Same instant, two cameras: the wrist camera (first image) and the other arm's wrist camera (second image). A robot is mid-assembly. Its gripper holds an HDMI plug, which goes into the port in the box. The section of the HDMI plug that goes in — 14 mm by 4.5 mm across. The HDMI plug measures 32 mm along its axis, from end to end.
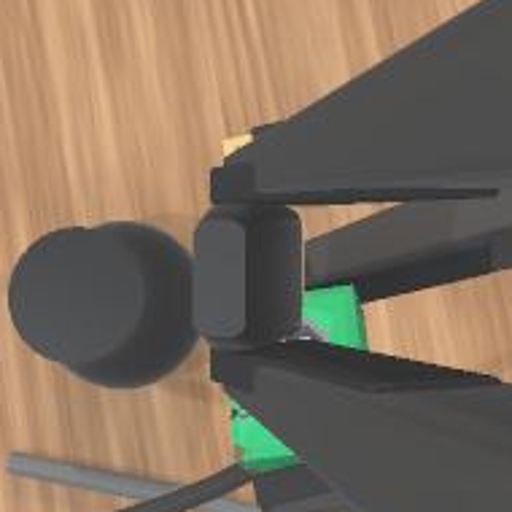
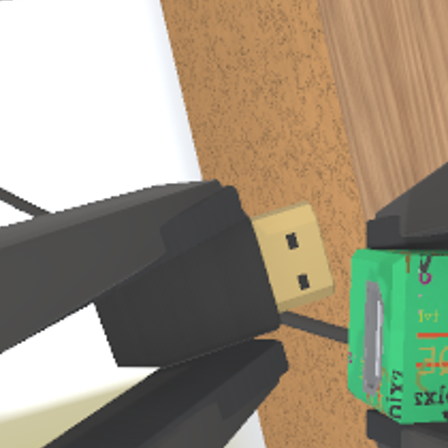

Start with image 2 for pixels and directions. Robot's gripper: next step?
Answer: Swing the HDMI plug's back end 18° up in the image and 9° toward the camera, pivoting on its tip. Turn it 10° counterclockwise, as seen from its back end. Move the HDMI plug 13.2 mm down in the image and 1.4 mm away from the camera. Then push it straight in.
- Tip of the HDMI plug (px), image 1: (289, 269)
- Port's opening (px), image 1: (307, 373)
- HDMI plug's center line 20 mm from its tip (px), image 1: (248, 274)
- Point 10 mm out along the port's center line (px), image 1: (295, 357)
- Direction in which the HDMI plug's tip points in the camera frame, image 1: [0.30, 0.04, 0.95]
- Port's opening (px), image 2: (373, 339)
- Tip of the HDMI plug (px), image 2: (322, 248)
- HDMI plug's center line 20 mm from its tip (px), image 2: (186, 292)
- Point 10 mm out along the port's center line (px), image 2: (308, 340)
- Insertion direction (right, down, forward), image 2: [0.93, 0.01, 0.38]
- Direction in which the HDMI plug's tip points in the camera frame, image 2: [0.93, -0.31, 0.22]
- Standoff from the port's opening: 8.3 mm
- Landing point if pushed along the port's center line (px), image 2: (376, 249)
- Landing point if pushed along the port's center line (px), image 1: (299, 286)
